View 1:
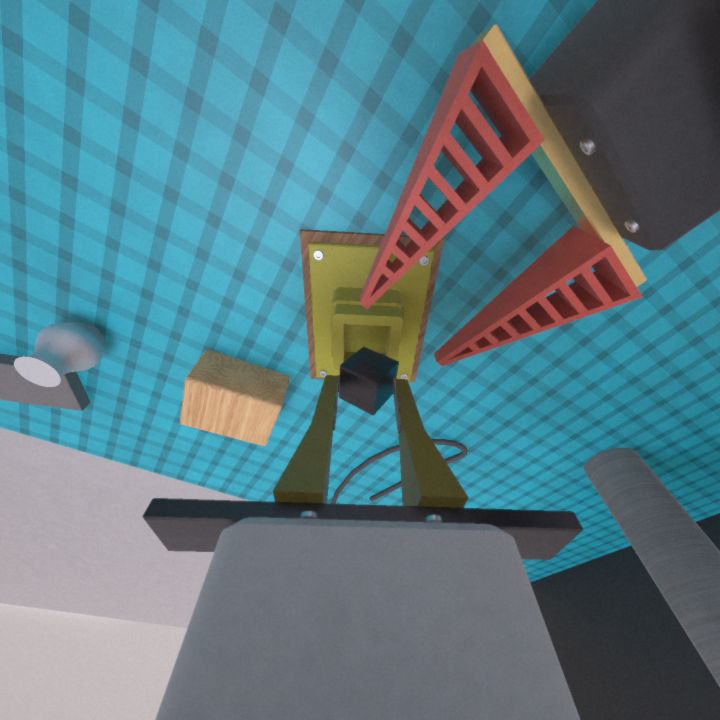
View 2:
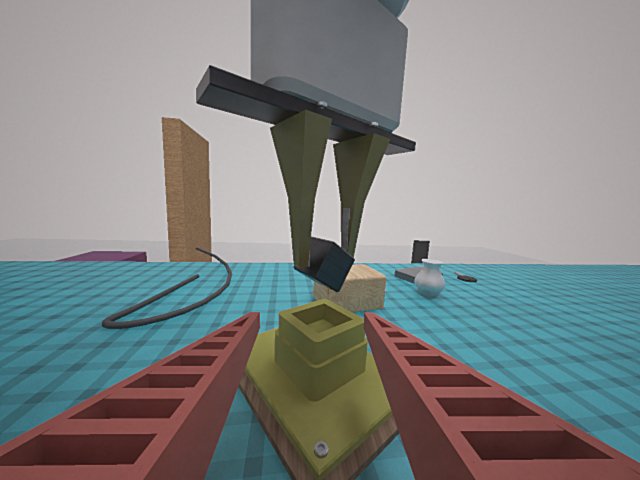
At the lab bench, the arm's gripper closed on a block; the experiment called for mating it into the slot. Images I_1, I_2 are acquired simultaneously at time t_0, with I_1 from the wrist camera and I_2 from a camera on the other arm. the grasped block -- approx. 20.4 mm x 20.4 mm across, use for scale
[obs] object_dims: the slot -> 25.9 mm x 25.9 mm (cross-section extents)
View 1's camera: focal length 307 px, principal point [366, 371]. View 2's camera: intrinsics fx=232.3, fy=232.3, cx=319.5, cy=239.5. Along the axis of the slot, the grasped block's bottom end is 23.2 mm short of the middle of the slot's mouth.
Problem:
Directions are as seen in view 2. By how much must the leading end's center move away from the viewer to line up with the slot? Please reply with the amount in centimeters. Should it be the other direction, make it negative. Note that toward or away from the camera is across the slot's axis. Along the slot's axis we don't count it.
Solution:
0.49

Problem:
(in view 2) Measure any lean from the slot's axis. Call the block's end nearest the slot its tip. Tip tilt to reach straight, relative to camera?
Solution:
22° away from the camera.

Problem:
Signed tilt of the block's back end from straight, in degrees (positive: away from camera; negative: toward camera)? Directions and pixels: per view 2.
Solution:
+22°

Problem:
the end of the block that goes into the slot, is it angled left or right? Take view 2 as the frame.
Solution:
left

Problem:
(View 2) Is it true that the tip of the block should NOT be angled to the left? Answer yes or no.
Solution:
yes
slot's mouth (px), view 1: [366, 345]
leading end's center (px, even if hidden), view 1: [379, 369]
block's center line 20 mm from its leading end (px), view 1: [357, 390]
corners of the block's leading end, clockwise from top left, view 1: [365, 347], [398, 361], [393, 390], [363, 376]
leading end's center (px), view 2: [315, 280]
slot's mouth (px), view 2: [321, 316]
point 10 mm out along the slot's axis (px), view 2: [322, 300]
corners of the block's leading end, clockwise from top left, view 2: [294, 269], [314, 278], [336, 292], [315, 282]
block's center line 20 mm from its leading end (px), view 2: [331, 249]
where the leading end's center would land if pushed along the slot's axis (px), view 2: [313, 320]
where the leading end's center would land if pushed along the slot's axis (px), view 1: [378, 344]
